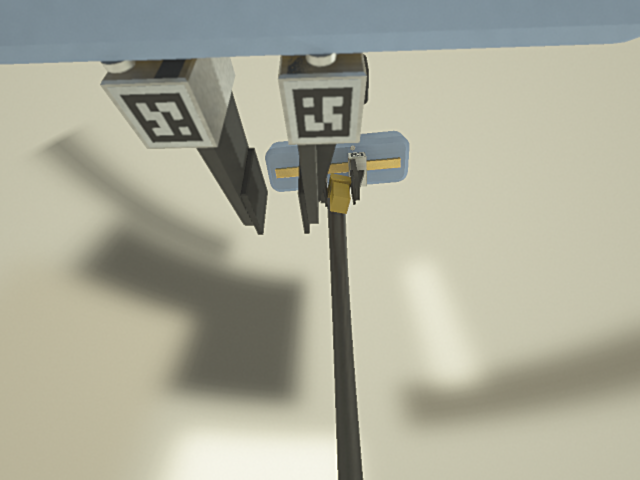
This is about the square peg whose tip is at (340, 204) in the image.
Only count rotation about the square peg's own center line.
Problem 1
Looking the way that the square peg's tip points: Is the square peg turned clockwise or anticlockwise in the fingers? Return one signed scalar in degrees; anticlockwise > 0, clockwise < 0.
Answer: +16

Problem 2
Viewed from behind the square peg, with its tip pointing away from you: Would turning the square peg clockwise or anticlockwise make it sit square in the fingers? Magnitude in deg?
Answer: clockwise, 16 degrees
